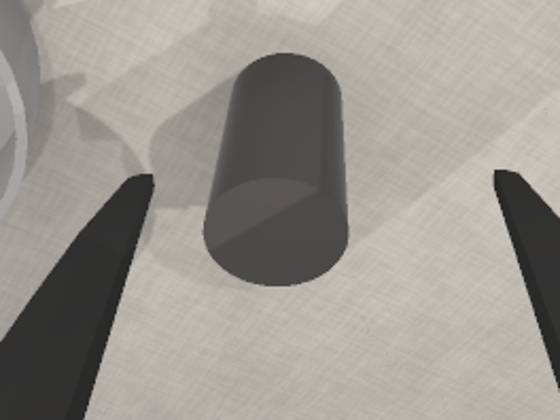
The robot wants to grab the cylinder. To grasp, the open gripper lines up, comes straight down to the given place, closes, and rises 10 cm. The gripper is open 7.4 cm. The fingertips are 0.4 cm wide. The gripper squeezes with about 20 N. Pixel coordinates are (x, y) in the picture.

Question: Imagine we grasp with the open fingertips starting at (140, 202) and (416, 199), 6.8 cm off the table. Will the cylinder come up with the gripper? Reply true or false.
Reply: false
